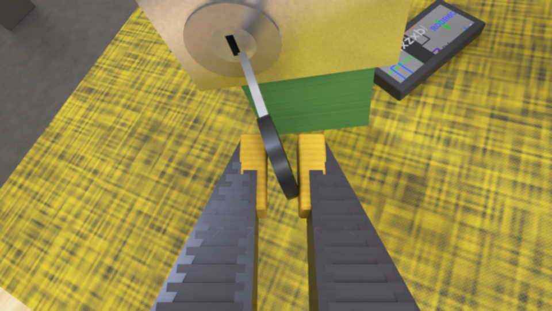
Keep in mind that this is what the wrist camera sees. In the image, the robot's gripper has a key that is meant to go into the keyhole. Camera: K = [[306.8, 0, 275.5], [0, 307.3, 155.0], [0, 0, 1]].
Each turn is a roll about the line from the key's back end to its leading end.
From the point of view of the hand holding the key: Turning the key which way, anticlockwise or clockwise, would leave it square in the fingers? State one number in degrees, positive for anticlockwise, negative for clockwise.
-14
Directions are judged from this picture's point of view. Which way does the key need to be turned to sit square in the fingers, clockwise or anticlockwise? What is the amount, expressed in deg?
clockwise, 14 deg
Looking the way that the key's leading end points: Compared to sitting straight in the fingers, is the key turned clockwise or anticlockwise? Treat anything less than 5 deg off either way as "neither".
anticlockwise
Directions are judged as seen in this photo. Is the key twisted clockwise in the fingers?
no
